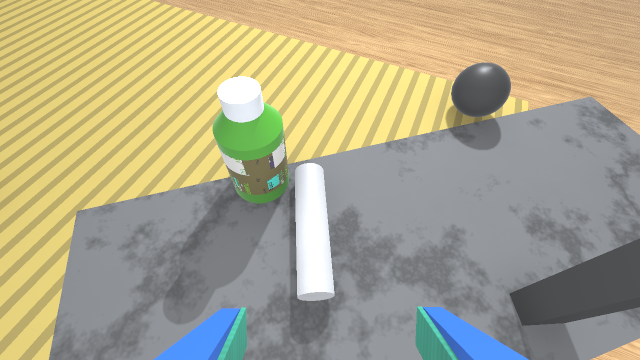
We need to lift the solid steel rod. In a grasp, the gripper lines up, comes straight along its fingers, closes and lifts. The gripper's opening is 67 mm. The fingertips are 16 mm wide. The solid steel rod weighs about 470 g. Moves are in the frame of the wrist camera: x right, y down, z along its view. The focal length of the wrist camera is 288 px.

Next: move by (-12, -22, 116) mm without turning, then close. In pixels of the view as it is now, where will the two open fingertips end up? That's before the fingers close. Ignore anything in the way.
(269, 224) and (353, 224)

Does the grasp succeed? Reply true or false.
true

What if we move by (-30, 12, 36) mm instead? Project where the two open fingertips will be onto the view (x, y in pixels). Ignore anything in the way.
(205, 315) and (335, 314)

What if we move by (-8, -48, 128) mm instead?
(275, 191) and (355, 191)

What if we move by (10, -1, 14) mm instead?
(277, 307) and (428, 306)

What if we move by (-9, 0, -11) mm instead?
(214, 342) and (401, 340)

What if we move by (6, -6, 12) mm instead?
(267, 299) and (421, 298)

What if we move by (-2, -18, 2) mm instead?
(243, 279) and (409, 278)

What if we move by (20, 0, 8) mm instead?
(299, 317) and (456, 315)

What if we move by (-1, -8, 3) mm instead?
(245, 302) and (410, 301)
